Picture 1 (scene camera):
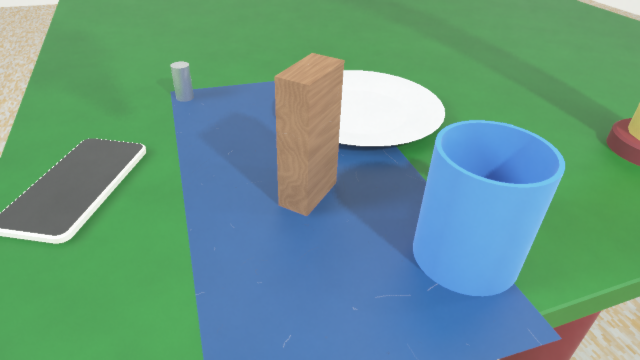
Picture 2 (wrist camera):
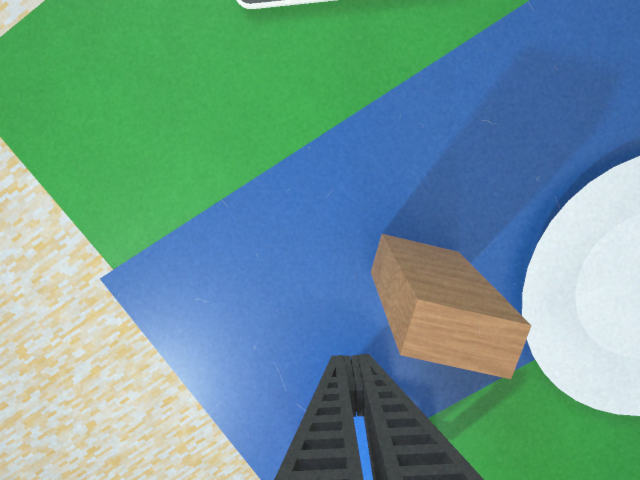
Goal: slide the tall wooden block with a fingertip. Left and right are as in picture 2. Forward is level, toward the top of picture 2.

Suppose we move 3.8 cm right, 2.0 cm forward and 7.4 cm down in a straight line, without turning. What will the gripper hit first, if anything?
Nothing
